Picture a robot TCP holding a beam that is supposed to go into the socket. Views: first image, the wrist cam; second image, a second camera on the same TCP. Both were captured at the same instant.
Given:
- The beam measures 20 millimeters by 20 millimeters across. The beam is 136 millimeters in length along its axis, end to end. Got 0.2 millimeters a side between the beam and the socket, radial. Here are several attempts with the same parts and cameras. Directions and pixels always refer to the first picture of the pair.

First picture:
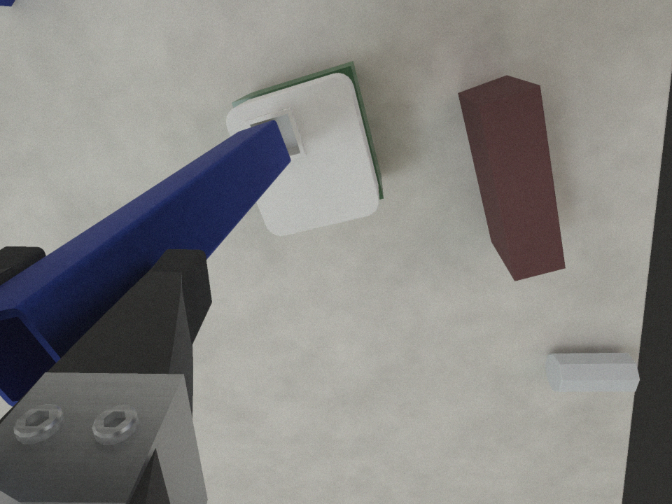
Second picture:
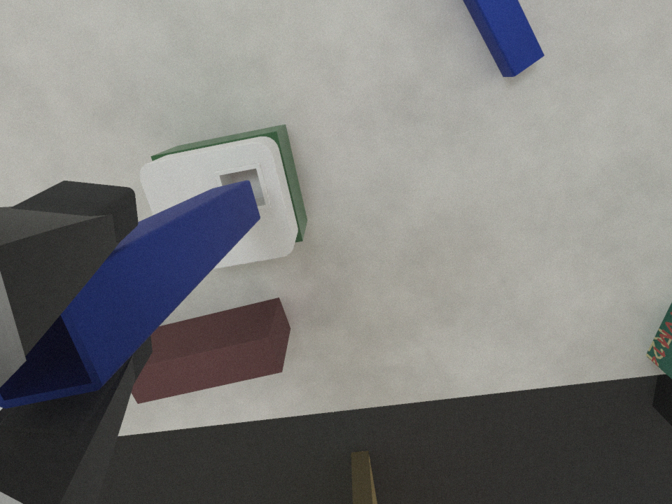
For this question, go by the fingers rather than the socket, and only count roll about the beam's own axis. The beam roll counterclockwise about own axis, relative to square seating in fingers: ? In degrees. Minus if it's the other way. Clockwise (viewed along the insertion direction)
20
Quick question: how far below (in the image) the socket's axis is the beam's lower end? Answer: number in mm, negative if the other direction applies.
-2.2
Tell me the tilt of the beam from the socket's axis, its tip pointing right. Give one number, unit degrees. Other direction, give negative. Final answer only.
6

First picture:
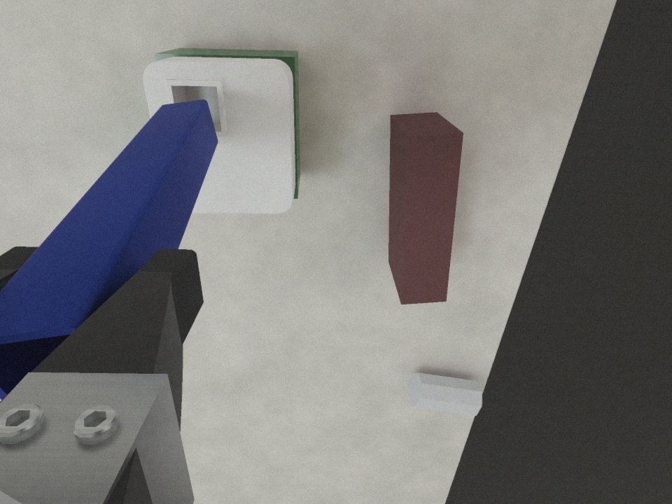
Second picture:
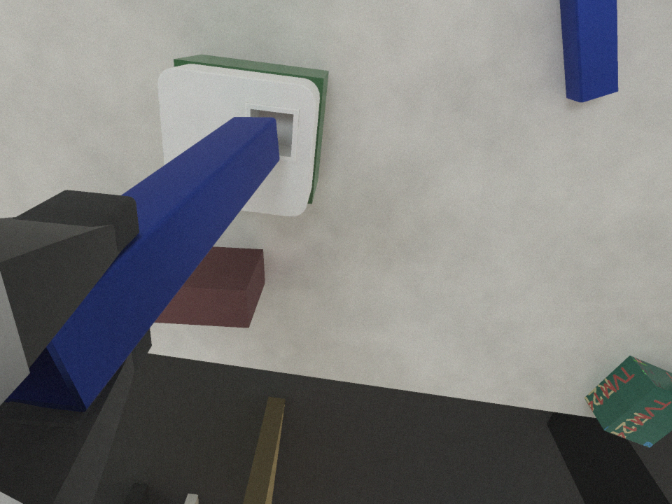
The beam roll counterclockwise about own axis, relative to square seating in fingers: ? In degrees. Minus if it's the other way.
7
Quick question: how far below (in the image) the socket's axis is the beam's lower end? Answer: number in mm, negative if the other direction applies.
4.0
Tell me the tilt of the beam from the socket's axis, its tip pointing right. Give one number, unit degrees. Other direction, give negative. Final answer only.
-4

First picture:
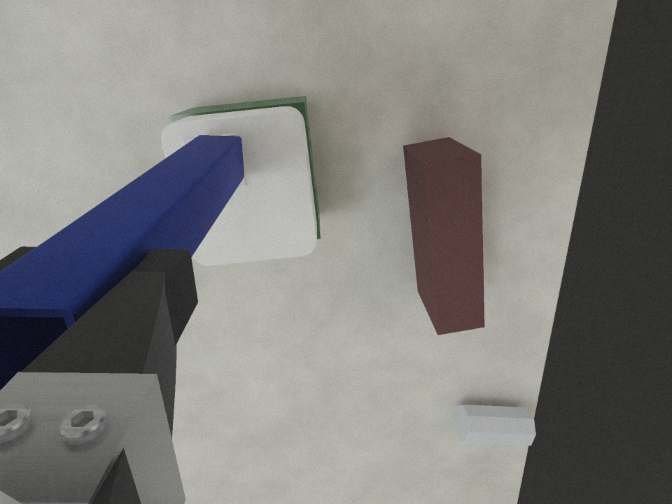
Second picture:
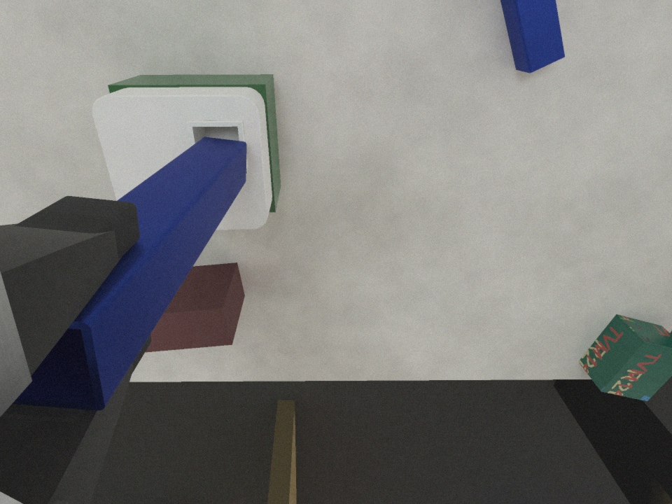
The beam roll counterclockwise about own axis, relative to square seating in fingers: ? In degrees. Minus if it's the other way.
0
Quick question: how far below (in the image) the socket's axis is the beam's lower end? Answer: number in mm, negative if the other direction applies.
-3.6
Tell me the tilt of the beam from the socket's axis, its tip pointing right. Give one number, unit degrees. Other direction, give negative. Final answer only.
2
